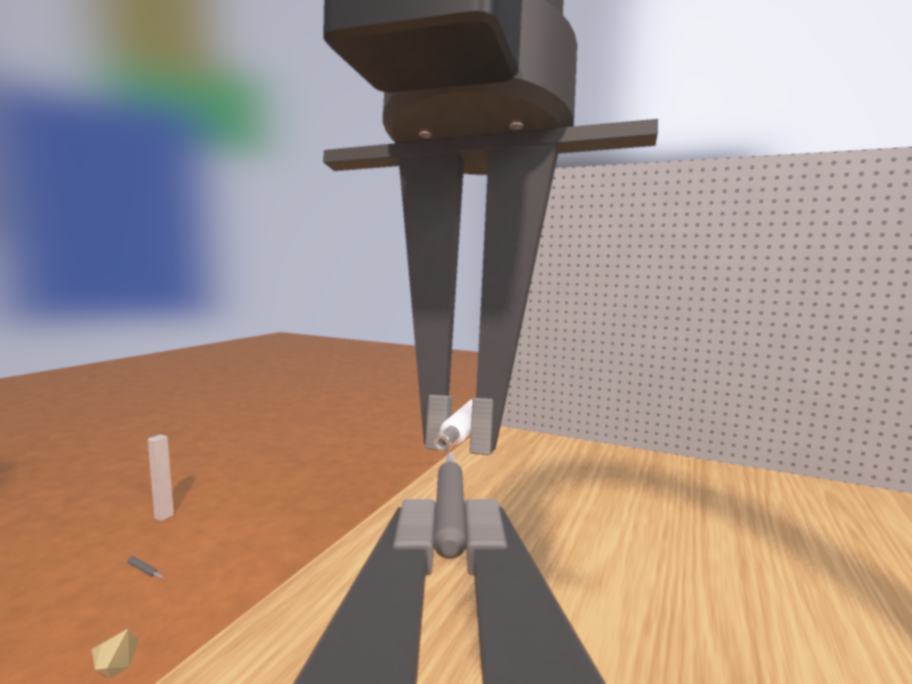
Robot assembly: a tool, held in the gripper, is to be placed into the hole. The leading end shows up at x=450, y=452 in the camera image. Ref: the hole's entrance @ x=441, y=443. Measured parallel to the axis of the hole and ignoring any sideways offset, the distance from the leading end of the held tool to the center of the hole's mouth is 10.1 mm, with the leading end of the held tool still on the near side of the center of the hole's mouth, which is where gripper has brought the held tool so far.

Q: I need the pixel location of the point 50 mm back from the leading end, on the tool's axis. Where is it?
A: x=450, y=540

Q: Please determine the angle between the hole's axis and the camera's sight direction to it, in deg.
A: 26.7 degrees

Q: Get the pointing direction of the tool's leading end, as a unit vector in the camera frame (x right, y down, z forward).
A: [-0.01, -0.13, 0.99]

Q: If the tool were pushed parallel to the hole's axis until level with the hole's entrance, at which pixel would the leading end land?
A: x=460, y=442

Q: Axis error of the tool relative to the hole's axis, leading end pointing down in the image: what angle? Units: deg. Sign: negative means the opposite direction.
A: -0.3

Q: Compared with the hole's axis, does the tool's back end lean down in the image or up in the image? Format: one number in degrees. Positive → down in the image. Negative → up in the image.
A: +0.3

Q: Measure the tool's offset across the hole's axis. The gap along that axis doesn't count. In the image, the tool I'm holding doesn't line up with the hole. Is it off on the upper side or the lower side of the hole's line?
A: upper
